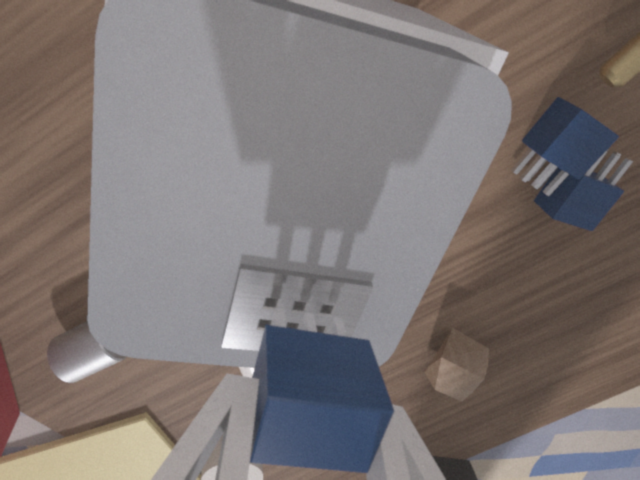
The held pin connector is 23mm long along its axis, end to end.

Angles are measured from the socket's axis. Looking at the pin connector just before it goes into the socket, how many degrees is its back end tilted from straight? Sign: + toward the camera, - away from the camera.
+9°

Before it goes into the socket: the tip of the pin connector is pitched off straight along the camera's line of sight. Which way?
Away from the lens

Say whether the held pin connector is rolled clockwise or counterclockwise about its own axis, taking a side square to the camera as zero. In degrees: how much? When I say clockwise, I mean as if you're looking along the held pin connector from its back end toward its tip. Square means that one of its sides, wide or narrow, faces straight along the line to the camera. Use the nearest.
21° clockwise

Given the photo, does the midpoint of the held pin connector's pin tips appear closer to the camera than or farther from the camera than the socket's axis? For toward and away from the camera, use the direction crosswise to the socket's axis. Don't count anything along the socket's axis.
Closer

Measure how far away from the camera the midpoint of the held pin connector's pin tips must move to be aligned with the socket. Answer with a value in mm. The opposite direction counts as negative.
1

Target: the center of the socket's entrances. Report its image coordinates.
[296, 317]

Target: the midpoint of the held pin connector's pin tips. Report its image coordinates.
[304, 329]

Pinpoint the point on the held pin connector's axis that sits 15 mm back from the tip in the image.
[314, 391]

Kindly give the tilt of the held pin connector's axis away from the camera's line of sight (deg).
36

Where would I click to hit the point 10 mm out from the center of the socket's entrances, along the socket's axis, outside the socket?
[302, 361]

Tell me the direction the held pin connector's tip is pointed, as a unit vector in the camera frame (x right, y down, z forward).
[-0.11, -0.41, 0.90]

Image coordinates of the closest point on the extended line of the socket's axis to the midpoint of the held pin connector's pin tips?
[298, 332]

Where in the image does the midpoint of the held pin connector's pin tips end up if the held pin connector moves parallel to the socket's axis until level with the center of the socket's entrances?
[302, 314]
